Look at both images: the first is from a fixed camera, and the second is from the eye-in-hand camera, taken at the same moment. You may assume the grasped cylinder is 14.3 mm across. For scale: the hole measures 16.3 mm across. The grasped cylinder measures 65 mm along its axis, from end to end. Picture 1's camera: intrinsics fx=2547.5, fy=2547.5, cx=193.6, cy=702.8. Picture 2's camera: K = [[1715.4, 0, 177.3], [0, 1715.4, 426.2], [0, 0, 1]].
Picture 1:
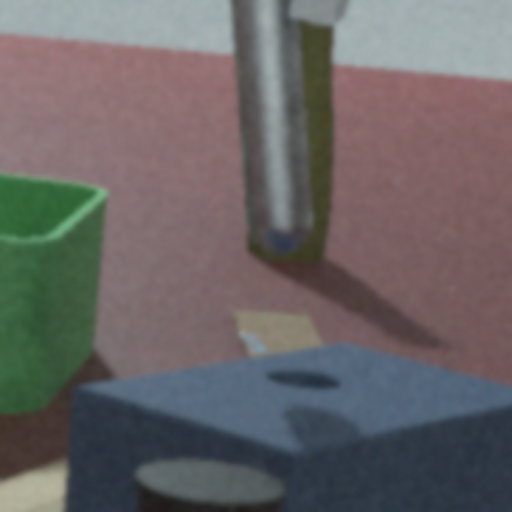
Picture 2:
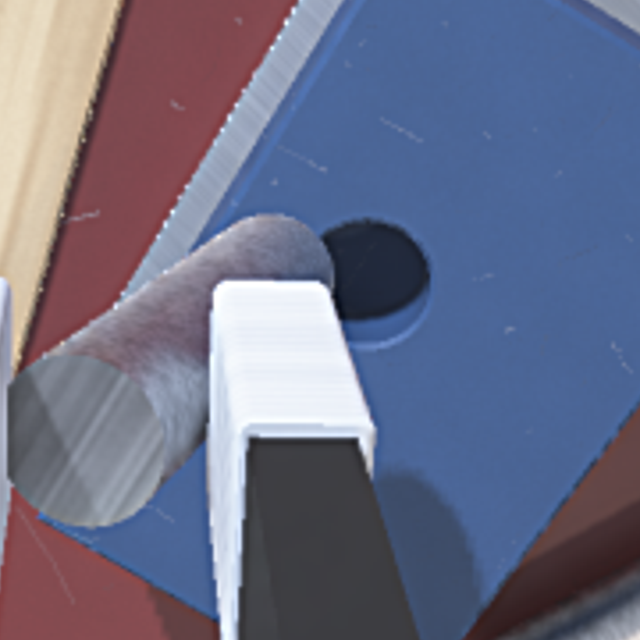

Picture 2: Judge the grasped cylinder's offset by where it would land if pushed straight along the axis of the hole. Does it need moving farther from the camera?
Yes.
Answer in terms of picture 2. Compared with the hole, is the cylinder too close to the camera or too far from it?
Too close
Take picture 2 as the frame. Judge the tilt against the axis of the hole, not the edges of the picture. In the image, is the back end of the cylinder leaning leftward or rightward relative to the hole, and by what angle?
Leftward, 11°
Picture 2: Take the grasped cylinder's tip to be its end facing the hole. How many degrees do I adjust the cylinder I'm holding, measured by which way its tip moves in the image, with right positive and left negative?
-11°
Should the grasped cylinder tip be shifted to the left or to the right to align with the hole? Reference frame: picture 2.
right
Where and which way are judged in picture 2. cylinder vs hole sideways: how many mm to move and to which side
10 mm, right
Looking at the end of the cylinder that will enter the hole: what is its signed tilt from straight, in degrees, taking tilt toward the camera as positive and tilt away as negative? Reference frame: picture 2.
-2°
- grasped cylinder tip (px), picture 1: [281, 253]
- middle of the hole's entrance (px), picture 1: [304, 379]
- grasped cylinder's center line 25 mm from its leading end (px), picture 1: [273, 136]
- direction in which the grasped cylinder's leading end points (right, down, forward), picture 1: [0.08, 0.96, 0.26]
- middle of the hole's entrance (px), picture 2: [366, 284]
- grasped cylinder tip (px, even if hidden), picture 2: [284, 266]
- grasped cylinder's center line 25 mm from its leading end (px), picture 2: [221, 320]
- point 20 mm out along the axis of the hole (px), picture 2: [363, 333]
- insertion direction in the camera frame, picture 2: [0.12, -0.36, 0.92]
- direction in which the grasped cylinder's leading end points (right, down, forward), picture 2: [0.31, -0.30, 0.90]
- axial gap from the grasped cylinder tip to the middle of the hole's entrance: 25 mm
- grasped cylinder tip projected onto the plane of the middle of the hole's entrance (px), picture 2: [296, 211]
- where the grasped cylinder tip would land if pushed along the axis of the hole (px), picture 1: [269, 365]
